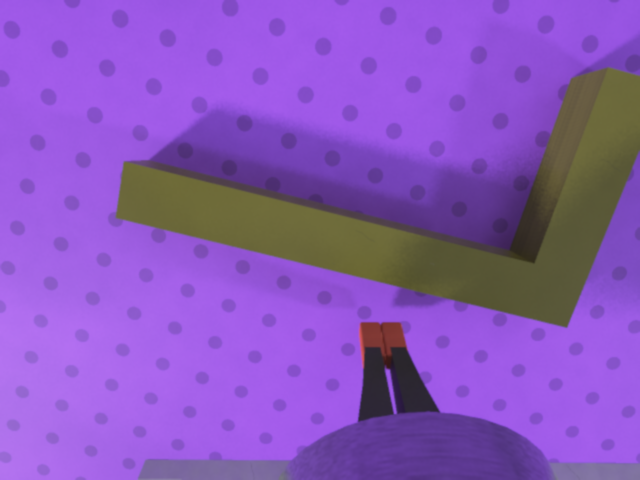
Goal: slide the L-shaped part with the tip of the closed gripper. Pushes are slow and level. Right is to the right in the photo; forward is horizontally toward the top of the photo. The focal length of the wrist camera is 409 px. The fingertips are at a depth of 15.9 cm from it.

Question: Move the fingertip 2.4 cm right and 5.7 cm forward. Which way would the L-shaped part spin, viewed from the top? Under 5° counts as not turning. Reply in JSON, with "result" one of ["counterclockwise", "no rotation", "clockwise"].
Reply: {"result": "counterclockwise"}

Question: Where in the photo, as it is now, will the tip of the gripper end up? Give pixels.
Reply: (450, 180)

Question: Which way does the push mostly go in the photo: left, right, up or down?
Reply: up

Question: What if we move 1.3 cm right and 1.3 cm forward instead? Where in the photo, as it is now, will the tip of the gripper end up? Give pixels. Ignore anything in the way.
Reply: (415, 297)

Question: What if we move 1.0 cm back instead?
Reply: (379, 352)
